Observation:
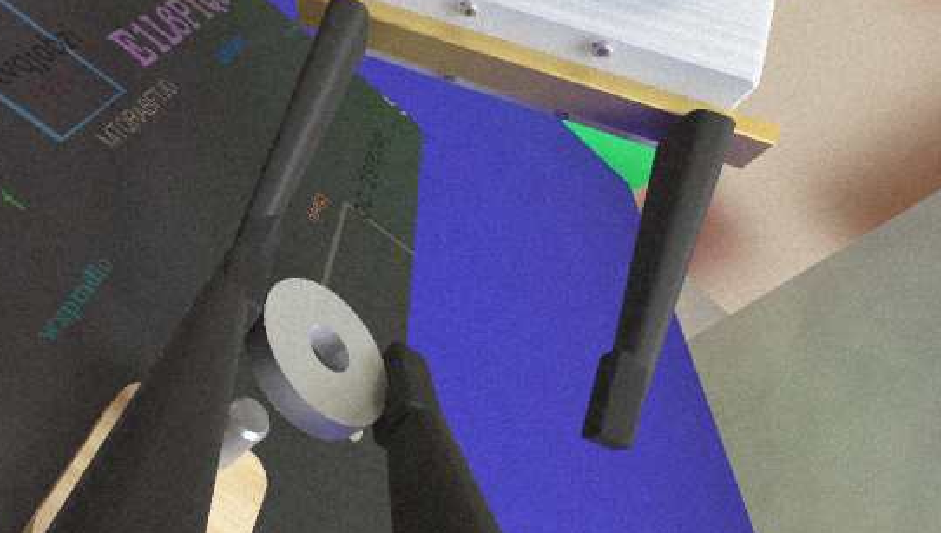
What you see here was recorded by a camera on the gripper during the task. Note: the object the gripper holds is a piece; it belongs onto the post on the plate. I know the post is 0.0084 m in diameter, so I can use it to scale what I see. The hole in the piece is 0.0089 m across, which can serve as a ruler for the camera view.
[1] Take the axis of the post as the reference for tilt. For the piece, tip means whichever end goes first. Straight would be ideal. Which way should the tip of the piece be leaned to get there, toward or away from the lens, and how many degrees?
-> Away from the lens, 3°

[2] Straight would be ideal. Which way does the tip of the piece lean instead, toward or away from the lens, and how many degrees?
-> Toward the lens, 3°

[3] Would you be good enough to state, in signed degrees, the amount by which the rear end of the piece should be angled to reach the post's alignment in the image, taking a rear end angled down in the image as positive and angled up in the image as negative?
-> -4°

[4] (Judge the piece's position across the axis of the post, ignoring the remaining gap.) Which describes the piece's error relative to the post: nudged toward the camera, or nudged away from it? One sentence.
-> It's nudged away from the camera.

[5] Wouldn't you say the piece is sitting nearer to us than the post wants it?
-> No
